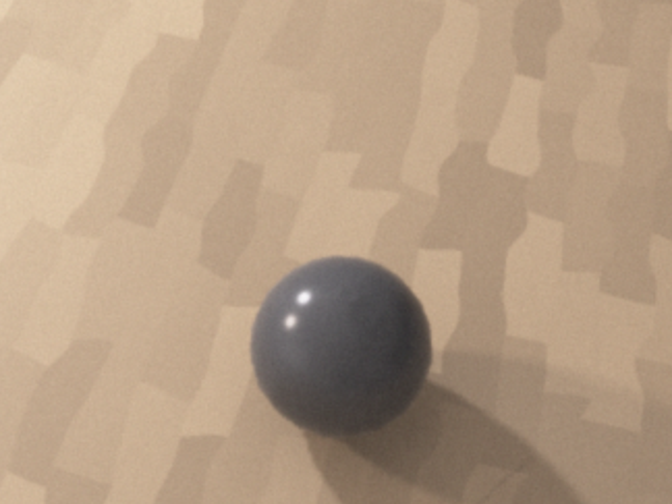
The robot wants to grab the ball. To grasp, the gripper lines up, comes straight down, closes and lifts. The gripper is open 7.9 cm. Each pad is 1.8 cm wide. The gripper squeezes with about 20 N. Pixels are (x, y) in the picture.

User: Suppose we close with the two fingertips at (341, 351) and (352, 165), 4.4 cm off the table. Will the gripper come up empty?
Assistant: Yes
